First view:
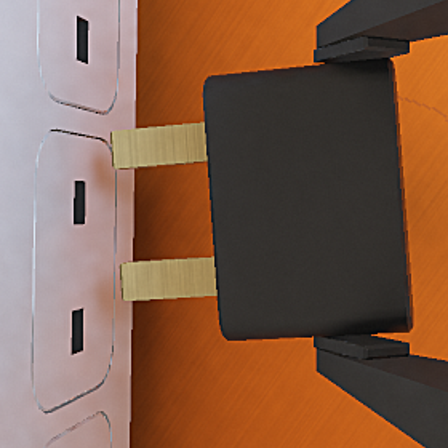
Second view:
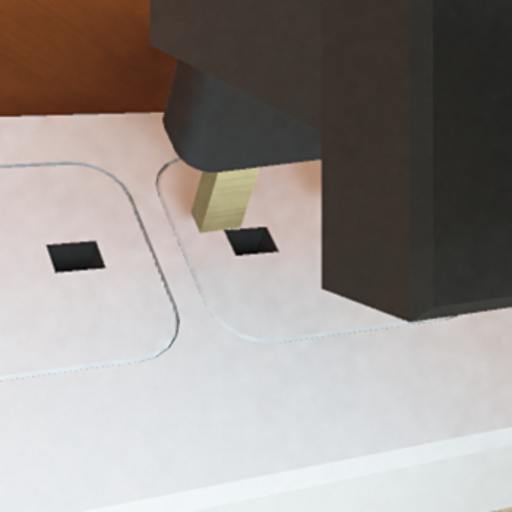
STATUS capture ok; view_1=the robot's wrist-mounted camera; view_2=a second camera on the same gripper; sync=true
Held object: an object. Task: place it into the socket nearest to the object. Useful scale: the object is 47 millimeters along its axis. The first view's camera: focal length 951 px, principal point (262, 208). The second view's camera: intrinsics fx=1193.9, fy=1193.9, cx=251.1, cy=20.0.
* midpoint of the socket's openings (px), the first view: (78, 267)
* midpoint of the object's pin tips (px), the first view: (118, 216)
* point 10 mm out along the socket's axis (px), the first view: (134, 268)
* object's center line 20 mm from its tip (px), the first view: (234, 207)
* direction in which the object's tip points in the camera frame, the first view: [-0.98, 0.07, 0.19]
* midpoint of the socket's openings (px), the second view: (313, 235)
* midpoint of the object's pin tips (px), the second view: (283, 212)
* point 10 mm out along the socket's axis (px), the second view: (336, 190)
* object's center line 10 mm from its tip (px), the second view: (300, 164)
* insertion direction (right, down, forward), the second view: [-0.31, 0.78, 0.55]
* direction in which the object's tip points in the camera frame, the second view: [-0.23, 0.78, 0.59]
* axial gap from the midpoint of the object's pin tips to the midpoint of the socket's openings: 7.6 mm
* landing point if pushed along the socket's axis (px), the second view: (267, 247)
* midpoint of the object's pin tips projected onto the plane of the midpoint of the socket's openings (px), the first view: (76, 215)
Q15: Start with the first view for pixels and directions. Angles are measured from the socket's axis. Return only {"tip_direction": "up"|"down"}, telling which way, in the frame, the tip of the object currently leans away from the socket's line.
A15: {"tip_direction": "down"}
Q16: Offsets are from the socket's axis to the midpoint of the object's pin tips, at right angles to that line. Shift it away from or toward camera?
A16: Away
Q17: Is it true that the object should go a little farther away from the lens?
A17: Yes
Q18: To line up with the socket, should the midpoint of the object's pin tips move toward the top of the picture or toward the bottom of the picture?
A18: down
